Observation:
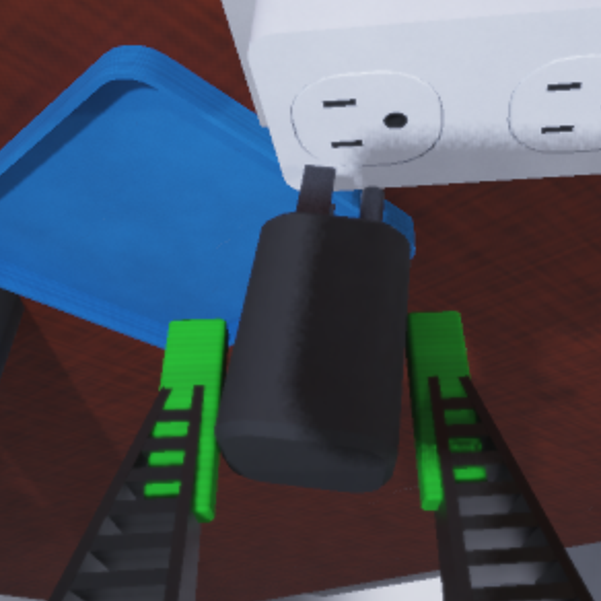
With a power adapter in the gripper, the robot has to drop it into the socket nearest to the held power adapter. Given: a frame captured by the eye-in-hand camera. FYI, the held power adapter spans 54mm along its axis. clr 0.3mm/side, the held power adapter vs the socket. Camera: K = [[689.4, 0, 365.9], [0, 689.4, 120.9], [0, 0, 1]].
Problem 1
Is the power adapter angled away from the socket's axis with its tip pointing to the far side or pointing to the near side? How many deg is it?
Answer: 1.1° to the near side
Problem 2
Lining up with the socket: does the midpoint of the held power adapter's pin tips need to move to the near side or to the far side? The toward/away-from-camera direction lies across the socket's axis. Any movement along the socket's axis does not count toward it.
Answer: Near side
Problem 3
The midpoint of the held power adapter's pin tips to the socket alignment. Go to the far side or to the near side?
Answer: Near side
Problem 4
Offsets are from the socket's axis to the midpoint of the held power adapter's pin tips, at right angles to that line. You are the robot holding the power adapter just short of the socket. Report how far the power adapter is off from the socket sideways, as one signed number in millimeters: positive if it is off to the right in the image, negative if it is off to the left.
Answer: -5 mm
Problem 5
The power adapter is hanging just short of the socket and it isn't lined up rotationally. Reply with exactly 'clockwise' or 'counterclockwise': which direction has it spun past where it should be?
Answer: clockwise
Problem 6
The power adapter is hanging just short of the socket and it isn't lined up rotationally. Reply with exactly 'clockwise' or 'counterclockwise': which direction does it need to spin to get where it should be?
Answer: counterclockwise
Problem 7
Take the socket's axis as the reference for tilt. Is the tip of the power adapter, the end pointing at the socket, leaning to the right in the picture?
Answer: Yes
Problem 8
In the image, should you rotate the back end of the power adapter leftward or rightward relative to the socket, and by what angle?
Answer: Rightward, 6.1°
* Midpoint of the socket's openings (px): [367, 122]
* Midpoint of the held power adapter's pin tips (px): [345, 188]
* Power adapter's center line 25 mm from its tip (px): [329, 298]
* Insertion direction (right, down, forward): [-0.01, -0.74, 0.68]
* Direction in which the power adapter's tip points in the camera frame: [0.10, -0.74, 0.66]
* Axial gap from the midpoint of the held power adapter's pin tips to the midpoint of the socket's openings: 11 mm
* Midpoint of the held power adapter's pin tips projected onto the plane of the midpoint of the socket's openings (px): [346, 147]
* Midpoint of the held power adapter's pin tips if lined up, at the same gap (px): [368, 163]
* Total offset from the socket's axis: 9 mm
